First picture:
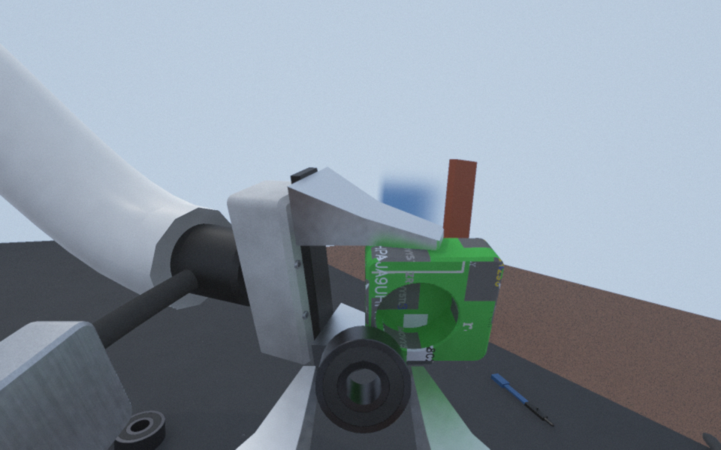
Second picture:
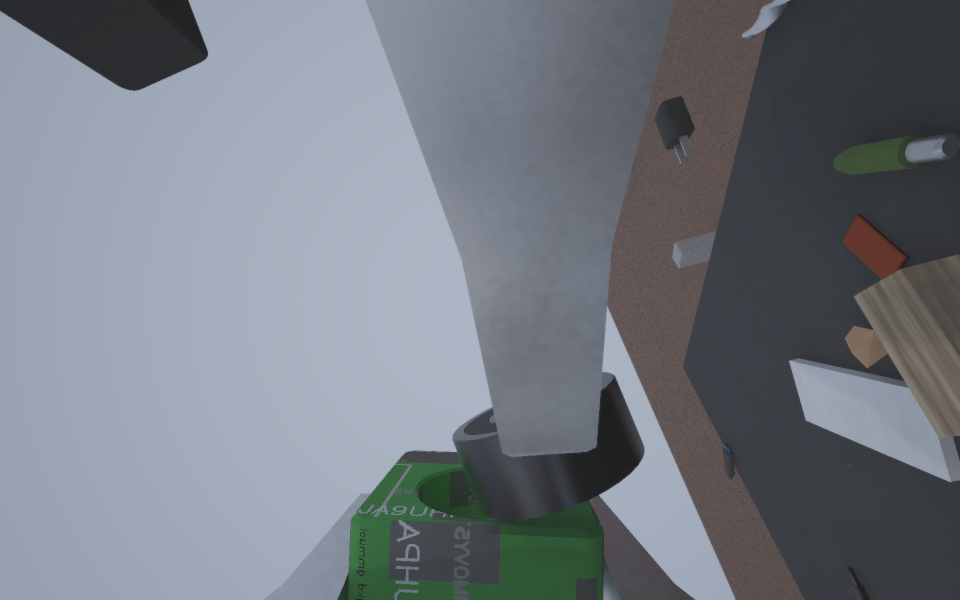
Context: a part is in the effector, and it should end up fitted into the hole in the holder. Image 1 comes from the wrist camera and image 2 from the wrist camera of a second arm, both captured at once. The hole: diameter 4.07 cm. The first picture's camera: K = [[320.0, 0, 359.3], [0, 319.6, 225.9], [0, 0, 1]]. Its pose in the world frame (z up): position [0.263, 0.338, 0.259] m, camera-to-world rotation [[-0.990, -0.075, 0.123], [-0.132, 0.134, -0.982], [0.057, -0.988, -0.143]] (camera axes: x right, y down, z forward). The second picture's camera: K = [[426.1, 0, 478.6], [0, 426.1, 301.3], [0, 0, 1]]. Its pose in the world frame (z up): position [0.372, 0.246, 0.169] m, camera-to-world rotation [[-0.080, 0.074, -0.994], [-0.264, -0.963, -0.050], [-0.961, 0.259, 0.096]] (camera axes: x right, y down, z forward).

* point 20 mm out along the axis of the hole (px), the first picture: [424, 350]
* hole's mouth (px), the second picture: [487, 488]
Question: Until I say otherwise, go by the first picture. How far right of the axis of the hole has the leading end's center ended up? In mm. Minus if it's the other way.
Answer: -28.6
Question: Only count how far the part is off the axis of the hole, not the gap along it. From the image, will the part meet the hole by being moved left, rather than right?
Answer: No
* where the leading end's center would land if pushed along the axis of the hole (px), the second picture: [557, 533]
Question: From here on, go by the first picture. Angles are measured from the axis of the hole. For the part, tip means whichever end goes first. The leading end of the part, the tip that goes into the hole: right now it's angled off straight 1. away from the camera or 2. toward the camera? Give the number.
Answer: 1
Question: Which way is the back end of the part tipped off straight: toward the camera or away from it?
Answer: The back end is tipped toward the camera.
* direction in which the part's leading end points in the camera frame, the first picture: [0.00, -0.03, 1.00]
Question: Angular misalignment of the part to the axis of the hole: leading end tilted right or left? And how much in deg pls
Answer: left, 2.7°
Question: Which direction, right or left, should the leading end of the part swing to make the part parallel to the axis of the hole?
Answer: right
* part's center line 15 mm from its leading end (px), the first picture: [363, 384]
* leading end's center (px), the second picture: [558, 471]
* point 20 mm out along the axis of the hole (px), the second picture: [489, 419]
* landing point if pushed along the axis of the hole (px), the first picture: [362, 345]
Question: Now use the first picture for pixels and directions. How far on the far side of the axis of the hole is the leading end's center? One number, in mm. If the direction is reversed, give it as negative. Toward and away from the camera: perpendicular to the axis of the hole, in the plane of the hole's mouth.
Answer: 13.6
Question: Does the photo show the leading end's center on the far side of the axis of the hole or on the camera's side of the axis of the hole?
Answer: far side
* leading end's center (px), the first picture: [362, 368]
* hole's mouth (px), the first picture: [417, 319]
